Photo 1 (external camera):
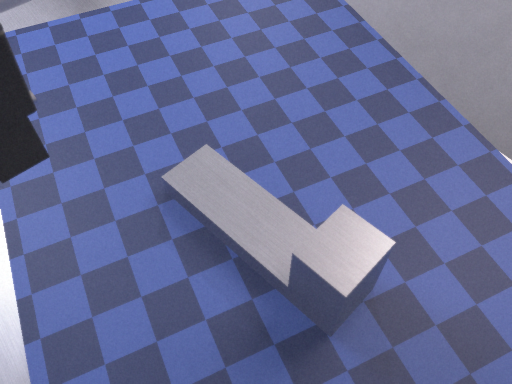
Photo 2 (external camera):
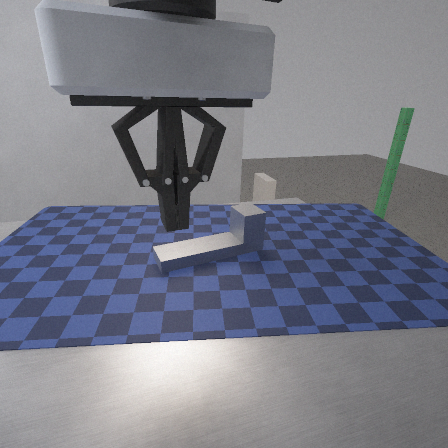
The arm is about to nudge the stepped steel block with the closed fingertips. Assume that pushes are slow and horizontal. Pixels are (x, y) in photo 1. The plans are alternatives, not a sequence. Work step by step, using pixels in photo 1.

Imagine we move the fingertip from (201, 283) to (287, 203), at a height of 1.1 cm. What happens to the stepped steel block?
Center of mass: (286, 241)
Looking along the push, its line passes 1.8 cm left of the center of mass.
Pushing on the left turns it clockwise.
Answer: It slides, and turns clockwise by about 45° (seen from above).

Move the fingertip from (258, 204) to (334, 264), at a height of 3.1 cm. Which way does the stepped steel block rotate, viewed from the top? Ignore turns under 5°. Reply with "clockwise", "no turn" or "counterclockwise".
Center of mass: (286, 241)
The line of the push goes through the center of mass.
That leaves almost no lever to turn it.
Answer: no turn

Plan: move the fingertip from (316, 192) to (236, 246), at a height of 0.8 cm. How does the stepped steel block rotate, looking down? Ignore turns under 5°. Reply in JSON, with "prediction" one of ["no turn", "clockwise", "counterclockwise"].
Center of mass: (286, 241)
Looking along the push, its line passes 1.8 cm right of the center of mass.
Pushing on the right turns it counterclockwise.
Answer: {"prediction": "counterclockwise"}

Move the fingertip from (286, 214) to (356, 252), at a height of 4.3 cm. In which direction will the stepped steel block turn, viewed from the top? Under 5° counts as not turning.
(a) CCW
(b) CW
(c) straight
Center of mass: (286, 241)
The line of the push goes through the center of mass.
That leaves almost no lever to turn it.
Answer: c

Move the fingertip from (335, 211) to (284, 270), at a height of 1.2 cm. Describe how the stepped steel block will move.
Center of mass: (286, 241)
Looking along the push, its line passes 0.9 cm left of the center of mass.
Pushing on the left turns it clockwise.
Answer: It slides, and turns clockwise by about 20° (seen from above).

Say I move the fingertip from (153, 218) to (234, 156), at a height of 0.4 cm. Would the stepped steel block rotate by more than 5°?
Center of mass: (286, 241)
Looking along the push, its line passes 7.1 cm left of the center of mass.
Pushing on the left turns it clockwise.
Answer: Yes.
